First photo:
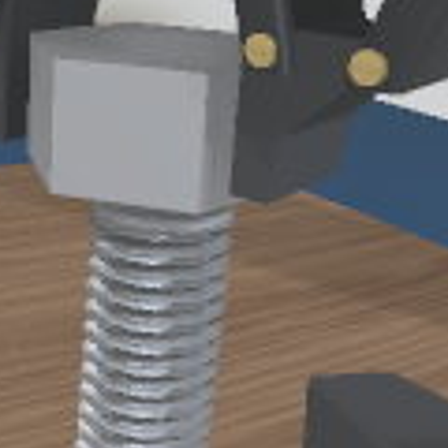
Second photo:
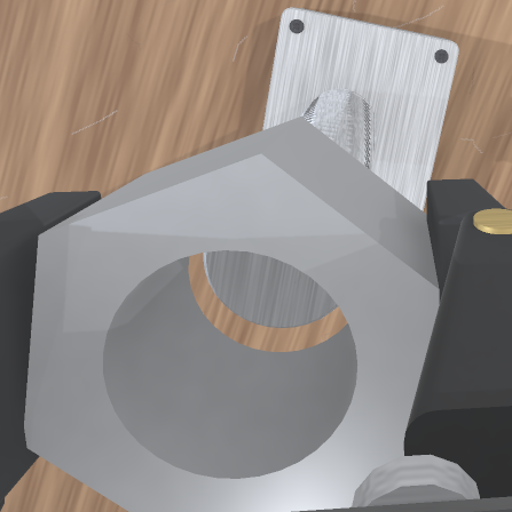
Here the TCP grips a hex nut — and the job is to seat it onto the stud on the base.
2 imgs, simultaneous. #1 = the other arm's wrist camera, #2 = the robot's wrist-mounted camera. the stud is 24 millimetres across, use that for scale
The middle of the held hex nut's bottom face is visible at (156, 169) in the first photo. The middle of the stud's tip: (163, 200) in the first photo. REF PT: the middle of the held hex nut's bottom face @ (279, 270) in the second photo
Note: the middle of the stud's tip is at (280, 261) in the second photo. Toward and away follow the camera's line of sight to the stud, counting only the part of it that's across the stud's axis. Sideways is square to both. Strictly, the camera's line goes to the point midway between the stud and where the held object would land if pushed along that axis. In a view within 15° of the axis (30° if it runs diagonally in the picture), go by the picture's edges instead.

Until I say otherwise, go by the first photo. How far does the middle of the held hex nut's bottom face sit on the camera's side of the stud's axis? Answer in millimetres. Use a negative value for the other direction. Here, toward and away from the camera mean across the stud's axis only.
0.5

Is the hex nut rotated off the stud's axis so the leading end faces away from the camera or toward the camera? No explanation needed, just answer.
away

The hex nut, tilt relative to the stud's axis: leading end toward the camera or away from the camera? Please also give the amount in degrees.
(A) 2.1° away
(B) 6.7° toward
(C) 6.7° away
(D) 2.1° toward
A
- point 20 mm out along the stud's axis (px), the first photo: (171, 78)
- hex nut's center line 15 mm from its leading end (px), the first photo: (161, 78)
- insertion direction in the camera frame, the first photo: [-0.03, 0.95, 0.31]
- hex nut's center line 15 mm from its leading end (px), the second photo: (247, 335)
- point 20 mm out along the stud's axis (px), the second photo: (241, 350)
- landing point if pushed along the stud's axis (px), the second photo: (286, 253)
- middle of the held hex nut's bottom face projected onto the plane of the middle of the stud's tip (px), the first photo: (154, 200)

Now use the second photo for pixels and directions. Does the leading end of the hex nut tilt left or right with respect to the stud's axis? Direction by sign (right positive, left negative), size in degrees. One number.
1.5

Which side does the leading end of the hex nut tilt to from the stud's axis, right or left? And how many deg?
1.5° right
